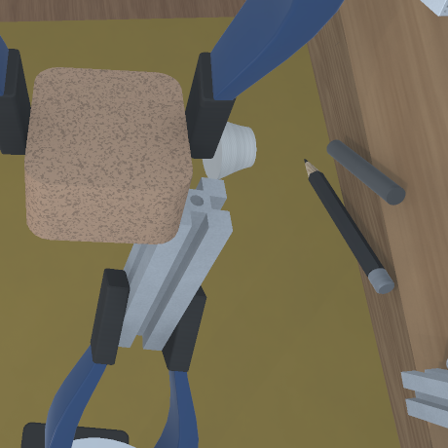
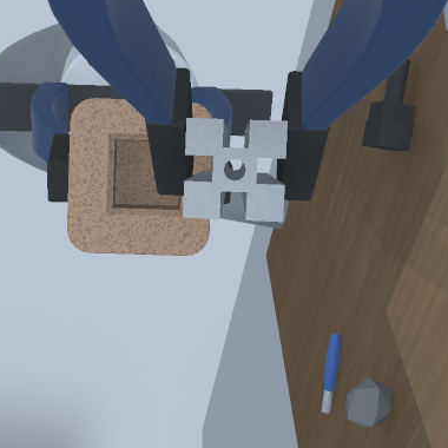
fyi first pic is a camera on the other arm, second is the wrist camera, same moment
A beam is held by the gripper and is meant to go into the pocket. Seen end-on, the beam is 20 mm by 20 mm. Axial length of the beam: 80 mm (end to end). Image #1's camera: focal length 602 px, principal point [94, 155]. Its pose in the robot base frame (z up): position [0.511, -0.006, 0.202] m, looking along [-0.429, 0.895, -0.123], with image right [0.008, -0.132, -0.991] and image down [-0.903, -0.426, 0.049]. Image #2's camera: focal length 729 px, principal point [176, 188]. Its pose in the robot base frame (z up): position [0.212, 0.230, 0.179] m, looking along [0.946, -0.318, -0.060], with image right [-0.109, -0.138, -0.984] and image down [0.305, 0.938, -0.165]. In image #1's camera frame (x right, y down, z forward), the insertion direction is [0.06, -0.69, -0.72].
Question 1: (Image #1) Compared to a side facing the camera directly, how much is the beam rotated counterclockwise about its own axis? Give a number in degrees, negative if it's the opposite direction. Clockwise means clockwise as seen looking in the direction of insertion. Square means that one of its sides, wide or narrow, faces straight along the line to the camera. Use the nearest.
-26

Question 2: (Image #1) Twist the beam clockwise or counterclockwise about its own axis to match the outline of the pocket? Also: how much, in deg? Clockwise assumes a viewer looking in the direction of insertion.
0 degrees

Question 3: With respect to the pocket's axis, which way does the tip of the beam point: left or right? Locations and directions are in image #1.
right

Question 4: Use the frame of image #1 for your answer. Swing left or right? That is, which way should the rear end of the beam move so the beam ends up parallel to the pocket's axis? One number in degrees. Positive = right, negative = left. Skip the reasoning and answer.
7

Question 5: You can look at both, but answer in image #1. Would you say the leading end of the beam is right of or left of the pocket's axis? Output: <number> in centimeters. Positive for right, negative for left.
2.69

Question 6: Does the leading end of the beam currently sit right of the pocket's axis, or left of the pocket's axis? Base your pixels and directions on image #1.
right
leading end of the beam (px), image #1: [196, 200]
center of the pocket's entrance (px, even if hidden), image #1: [110, 181]
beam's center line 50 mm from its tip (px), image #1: [154, 285]
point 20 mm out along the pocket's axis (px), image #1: [105, 221]
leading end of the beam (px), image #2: [235, 163]
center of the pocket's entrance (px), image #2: [148, 175]
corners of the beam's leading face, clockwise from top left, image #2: [203, 129], [269, 131], [266, 197], [201, 194]
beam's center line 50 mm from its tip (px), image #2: [234, 166]
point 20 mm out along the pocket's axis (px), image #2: [148, 177]
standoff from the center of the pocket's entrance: 0.15 cm
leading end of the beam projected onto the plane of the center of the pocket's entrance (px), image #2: [234, 163]
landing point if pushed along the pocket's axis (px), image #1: [197, 197]
